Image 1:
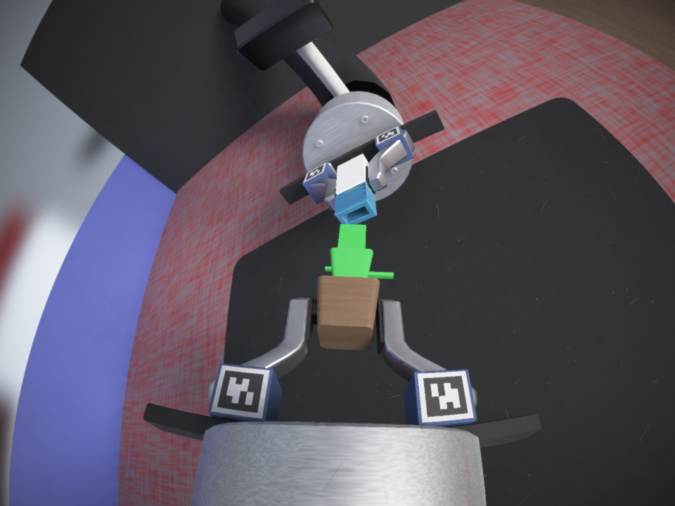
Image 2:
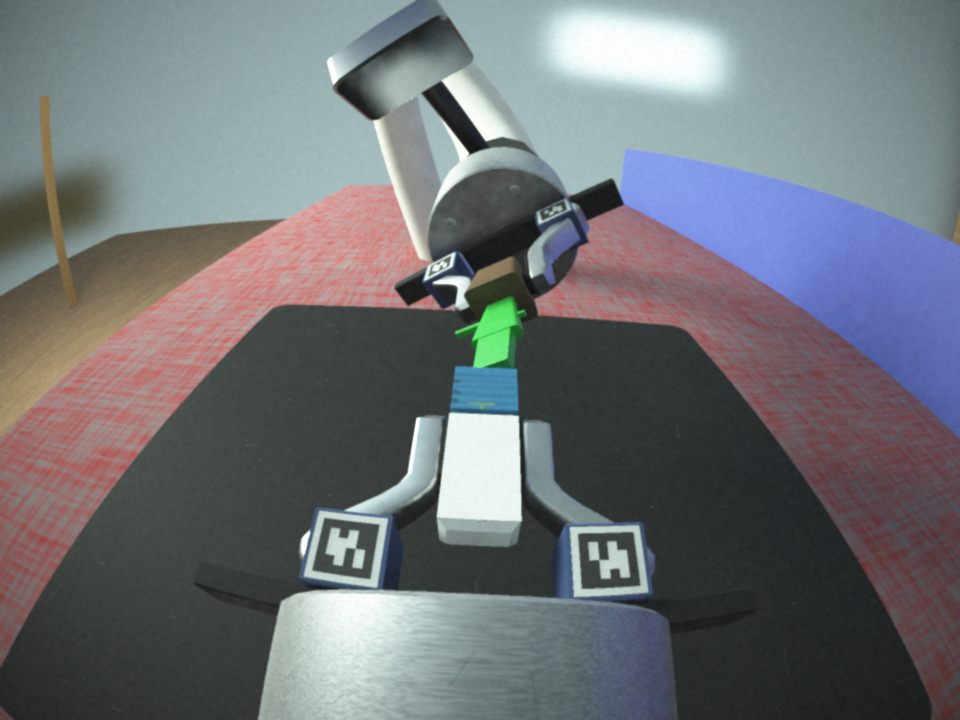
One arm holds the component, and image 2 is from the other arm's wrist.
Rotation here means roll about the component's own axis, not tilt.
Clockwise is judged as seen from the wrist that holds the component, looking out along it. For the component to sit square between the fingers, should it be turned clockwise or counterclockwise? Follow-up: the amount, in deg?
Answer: 2 deg clockwise
